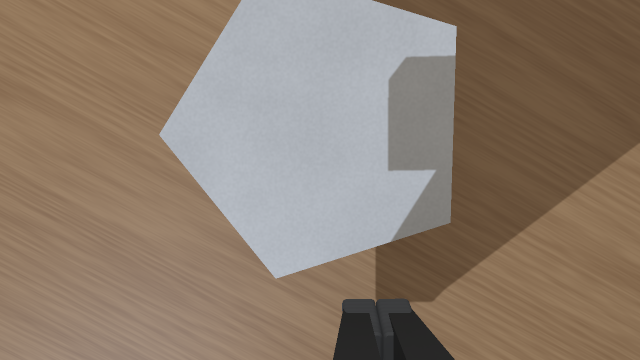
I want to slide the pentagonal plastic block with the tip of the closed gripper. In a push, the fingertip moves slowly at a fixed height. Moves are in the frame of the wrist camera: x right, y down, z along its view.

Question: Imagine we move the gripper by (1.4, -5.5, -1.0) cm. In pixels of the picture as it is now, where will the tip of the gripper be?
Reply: (438, 128)

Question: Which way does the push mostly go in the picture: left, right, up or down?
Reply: up

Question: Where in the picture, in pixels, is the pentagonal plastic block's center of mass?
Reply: (321, 128)

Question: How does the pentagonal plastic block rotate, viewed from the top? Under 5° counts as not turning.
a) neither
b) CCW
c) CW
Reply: b

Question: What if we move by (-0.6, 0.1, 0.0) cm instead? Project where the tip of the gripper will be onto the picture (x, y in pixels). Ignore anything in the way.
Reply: (353, 338)
